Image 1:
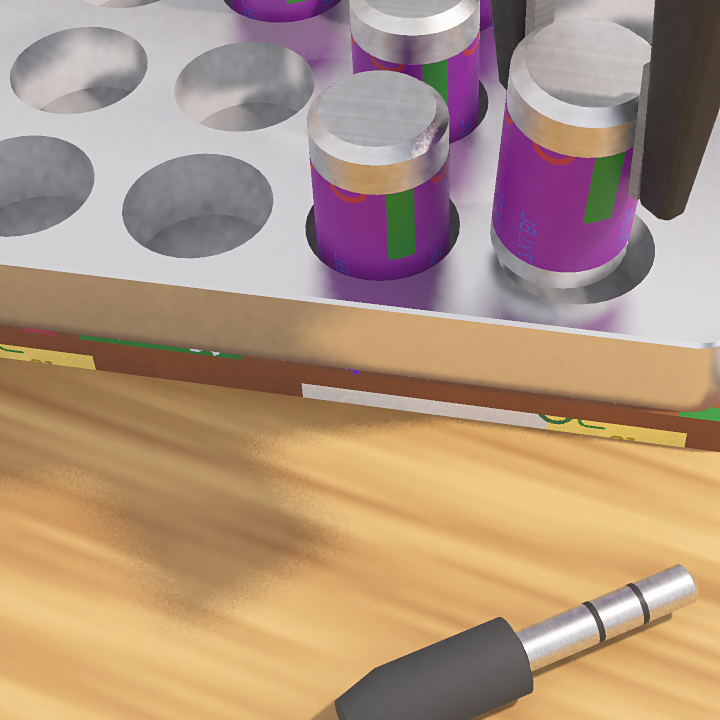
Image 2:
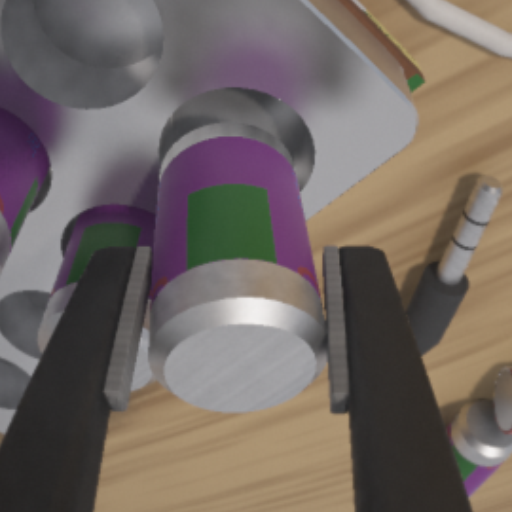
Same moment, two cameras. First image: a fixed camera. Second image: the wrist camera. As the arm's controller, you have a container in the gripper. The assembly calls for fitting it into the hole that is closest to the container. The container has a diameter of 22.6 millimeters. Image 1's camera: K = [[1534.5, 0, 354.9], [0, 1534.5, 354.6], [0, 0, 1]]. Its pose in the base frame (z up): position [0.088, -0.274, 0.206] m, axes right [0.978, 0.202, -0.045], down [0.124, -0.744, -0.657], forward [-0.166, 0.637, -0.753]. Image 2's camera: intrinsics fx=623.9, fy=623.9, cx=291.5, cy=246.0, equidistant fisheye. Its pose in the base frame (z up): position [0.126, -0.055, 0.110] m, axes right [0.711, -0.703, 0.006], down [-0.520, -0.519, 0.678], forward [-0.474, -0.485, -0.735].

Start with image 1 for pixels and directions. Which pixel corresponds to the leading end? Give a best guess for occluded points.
(557, 242)
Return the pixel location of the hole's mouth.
(575, 246)
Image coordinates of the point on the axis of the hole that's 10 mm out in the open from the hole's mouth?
(578, 202)
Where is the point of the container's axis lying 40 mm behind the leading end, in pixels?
(589, 64)
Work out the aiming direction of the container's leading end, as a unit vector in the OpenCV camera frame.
[-0.01, 0.58, 0.81]
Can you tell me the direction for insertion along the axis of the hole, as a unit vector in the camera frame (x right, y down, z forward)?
[0.04, 0.66, 0.75]
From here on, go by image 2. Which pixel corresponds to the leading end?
(227, 173)
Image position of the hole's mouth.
(236, 156)
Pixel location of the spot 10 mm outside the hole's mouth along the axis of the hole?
(232, 193)
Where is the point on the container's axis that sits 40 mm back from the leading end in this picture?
(240, 368)
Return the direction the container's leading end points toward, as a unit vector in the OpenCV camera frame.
[-0.11, -0.68, 0.72]
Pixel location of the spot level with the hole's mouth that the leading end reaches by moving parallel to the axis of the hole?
(227, 169)
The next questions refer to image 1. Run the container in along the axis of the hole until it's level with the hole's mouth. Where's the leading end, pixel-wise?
(556, 247)
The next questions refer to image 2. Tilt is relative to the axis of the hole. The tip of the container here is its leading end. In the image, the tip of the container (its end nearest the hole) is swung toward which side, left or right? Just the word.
left
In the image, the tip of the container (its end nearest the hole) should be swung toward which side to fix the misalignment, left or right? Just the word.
right
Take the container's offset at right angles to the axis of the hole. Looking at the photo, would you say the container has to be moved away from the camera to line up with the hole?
No
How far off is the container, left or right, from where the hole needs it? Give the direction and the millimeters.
1.2 mm left
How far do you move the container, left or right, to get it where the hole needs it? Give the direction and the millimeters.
1.2 mm right
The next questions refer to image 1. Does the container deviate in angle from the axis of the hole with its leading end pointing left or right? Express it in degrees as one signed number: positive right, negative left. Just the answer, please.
-4
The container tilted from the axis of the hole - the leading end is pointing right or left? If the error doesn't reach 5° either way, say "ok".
ok
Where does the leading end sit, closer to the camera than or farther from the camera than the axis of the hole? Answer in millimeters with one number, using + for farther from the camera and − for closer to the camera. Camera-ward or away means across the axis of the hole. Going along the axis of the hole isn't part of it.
-0.5
